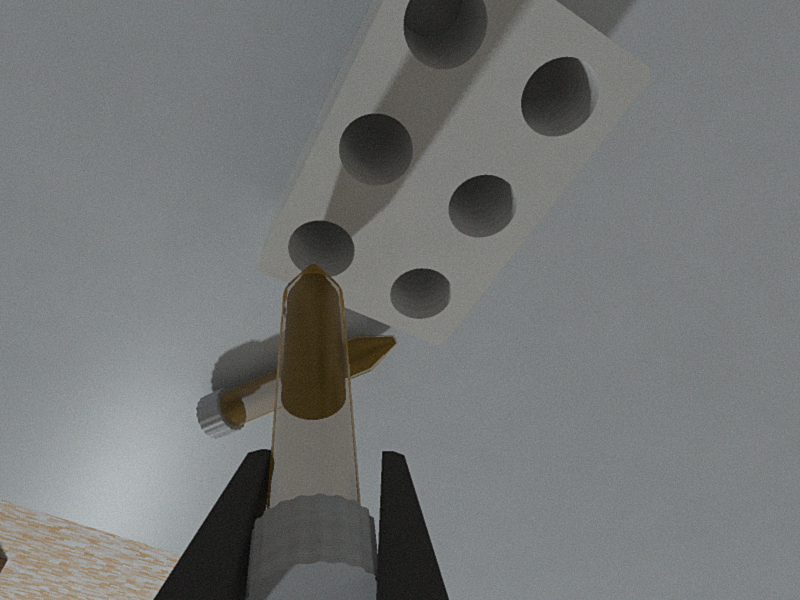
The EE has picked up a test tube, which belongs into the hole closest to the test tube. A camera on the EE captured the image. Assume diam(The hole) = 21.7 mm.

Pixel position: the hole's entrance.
(321, 250)
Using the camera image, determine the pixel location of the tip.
(313, 269)
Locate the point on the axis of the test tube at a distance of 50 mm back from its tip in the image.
(313, 373)
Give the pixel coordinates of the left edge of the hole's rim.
(288, 244)
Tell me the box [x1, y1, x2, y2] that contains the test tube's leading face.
[306, 263, 320, 275]
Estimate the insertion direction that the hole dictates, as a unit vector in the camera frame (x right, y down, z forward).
[-0.04, -0.58, 0.81]
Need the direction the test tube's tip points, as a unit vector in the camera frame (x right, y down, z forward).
[-0.13, -0.58, 0.81]
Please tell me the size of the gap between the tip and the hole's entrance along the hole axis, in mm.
2.3 mm
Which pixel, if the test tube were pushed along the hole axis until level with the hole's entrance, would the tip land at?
(313, 266)
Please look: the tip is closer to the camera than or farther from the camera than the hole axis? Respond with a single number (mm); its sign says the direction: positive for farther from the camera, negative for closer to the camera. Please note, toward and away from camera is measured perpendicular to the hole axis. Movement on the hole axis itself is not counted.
6.7
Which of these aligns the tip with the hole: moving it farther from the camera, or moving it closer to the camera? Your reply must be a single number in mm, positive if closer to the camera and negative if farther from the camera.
6.7
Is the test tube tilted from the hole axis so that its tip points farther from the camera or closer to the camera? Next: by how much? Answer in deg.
Farther, 1°
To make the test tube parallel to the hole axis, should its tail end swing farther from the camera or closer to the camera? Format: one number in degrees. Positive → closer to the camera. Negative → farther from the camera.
-1
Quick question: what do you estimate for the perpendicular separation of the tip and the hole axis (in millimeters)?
6.9 mm
